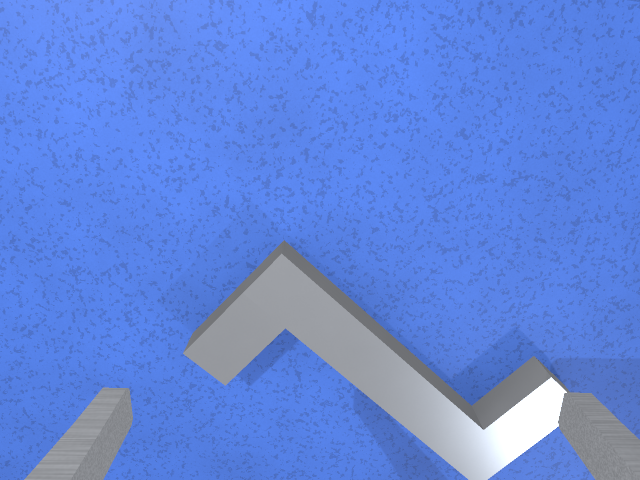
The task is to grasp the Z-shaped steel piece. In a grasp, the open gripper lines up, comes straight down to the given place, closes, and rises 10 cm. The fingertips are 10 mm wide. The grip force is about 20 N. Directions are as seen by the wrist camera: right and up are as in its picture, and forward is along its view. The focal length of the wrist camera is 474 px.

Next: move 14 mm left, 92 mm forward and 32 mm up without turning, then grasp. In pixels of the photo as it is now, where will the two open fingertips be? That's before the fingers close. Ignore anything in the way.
[184, 255] and [421, 259]

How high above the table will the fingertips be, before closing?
25 mm

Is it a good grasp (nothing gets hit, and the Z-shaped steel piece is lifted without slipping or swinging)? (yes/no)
no

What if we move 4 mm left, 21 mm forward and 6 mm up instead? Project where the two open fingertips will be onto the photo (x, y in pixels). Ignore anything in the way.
[147, 356] and [508, 360]
